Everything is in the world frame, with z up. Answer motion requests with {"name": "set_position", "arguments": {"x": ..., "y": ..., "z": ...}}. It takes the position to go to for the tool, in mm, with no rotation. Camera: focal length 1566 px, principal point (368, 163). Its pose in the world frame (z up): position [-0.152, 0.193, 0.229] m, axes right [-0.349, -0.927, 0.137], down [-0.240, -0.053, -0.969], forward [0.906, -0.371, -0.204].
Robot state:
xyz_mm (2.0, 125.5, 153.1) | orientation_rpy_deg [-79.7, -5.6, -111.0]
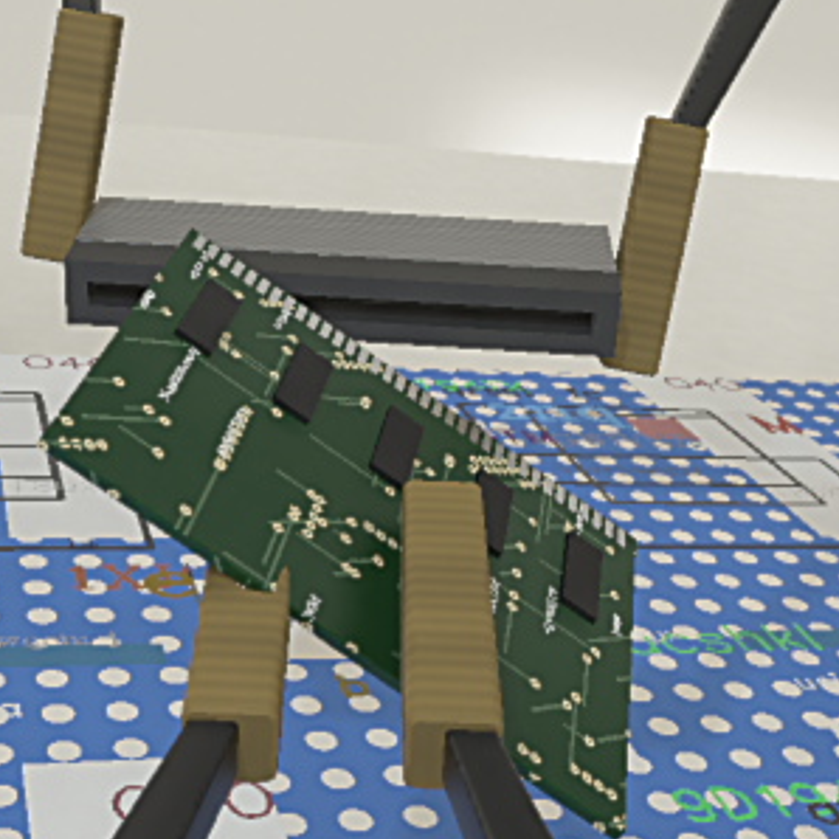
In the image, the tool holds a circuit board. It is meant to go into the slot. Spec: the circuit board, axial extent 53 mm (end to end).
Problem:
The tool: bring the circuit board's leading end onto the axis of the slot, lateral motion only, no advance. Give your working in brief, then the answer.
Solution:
Now at (2.0, 125.5, 153.1)
Move by (4.7, 10.4, -1.9)
x: 2.0 + 4.7 = 6.7
y: 125.5 + 10.4 = 135.9
z: 153.1 - 1.9 = 151.2
Final answer: {"name": "set_position", "arguments": {"x": 6.7, "y": 135.9, "z": 151.2}}
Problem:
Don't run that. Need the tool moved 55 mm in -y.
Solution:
{"name": "set_position", "arguments": {"x": 2.0, "y": 70.5, "z": 153.1}}
